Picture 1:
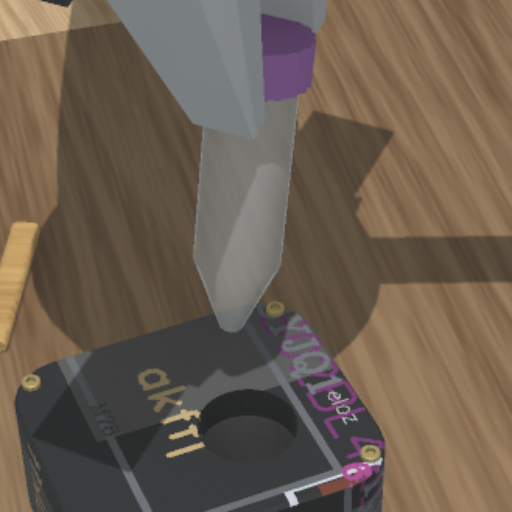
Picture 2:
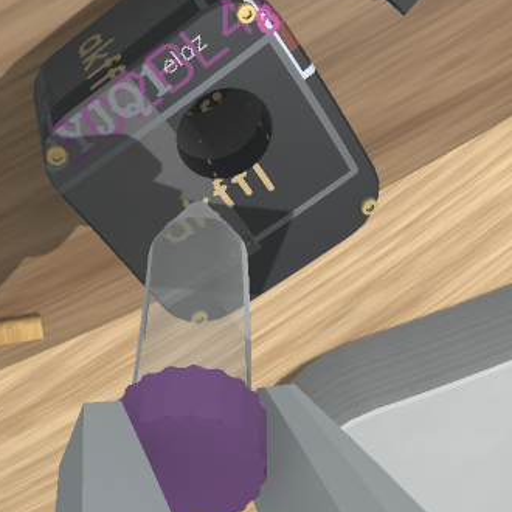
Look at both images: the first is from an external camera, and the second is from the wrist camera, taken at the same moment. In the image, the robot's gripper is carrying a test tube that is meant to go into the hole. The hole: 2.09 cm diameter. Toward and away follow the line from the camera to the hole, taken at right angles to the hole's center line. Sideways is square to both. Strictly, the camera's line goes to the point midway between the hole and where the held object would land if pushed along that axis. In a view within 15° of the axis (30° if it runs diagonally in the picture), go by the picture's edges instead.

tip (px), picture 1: (230, 326)
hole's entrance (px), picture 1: (247, 425)
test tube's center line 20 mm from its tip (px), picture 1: (238, 240)
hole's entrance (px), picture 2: (225, 134)
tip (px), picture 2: (198, 211)
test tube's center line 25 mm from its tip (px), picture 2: (196, 292)
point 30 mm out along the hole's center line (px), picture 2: (267, 221)
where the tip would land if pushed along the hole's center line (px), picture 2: (179, 160)
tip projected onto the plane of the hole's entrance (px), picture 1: (232, 388)
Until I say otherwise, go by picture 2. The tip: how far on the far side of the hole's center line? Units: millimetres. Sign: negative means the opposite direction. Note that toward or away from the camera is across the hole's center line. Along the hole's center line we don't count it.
+1
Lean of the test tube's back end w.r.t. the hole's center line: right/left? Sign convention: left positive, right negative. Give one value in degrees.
+11
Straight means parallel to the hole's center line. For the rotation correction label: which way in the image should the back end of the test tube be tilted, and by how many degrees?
Right, 11°
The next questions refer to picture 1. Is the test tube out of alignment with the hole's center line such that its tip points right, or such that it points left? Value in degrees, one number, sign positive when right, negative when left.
-6
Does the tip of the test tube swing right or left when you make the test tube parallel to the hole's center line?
right
